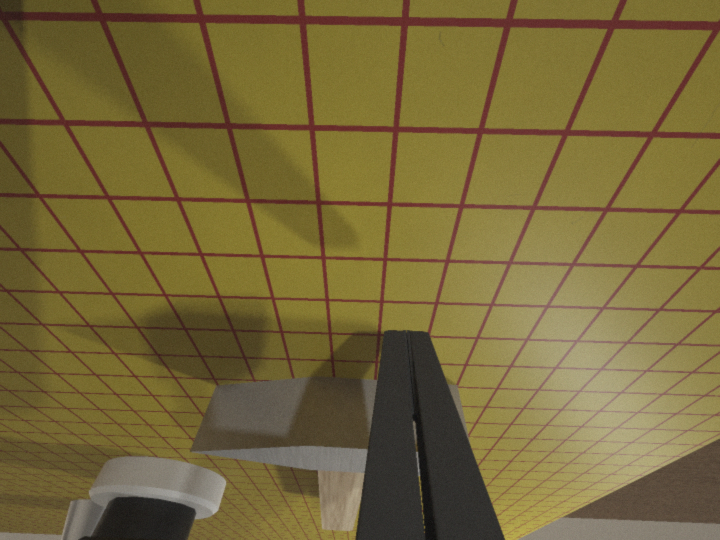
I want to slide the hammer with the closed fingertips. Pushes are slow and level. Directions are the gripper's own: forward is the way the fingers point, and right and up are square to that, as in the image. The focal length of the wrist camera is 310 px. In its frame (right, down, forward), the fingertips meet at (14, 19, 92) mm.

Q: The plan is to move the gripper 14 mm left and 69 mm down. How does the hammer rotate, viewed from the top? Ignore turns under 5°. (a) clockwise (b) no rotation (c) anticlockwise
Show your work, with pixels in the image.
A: The push goes from (405, 334) to (357, 427).
In the image, it goes mostly down.
The center of mass is at (353, 433).
The push's line passes through the center of mass.
Pushing down, through the center of mass, slides it with almost no turn.
Answer: b
